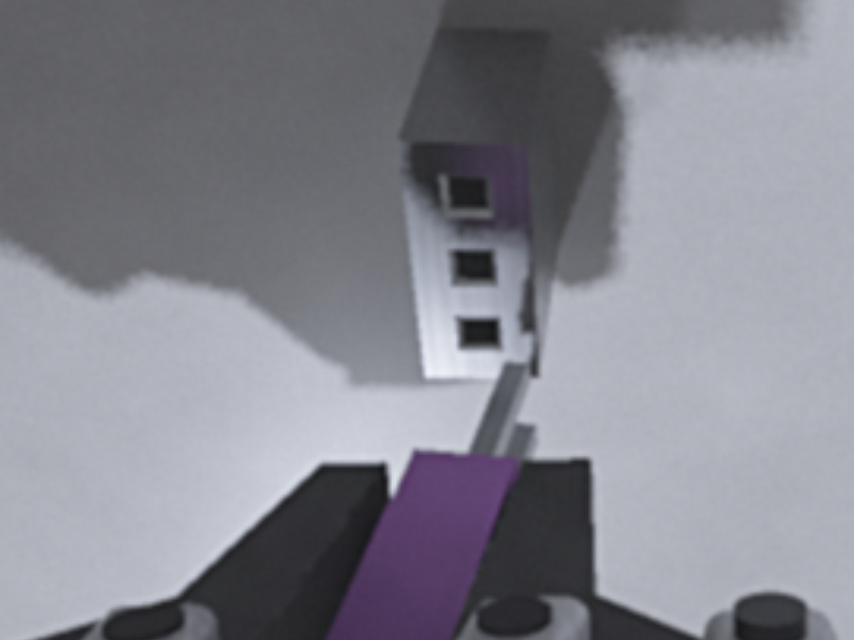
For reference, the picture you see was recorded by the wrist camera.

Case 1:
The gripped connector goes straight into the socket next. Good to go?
No. Swing the gripped connector's back end 8 degrees right, pivoting on its leading end. Turn it 3 degrees clockwise, as seen from its back end. Move the gripped connector 0.008 m left and 0.017 m closer to the camera. Then guide it straight in.

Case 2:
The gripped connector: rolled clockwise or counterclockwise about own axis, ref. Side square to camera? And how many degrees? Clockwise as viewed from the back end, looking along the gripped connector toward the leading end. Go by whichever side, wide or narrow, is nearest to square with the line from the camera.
20 degrees counterclockwise
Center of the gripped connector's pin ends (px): (525, 431)
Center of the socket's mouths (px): (473, 268)
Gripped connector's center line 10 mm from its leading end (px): (499, 506)
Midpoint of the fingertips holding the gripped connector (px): (461, 570)
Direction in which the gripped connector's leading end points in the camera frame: [0.12, -0.59, 0.80]
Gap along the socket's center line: 0.003 m
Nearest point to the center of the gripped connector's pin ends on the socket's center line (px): (468, 287)
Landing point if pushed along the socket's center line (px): (528, 411)
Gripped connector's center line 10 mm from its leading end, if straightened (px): (514, 507)
